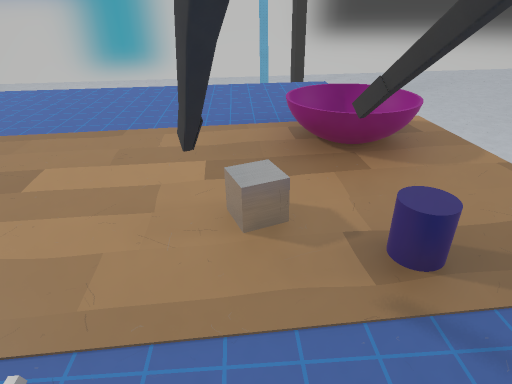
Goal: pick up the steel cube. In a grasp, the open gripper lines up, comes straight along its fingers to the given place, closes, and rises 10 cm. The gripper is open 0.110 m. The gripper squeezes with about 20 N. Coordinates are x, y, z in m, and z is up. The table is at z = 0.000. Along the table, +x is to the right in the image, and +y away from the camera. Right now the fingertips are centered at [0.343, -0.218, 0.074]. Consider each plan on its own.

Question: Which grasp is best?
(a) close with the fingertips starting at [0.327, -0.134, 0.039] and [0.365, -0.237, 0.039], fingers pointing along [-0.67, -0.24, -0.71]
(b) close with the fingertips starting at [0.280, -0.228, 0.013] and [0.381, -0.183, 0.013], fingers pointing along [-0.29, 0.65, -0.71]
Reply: (b)
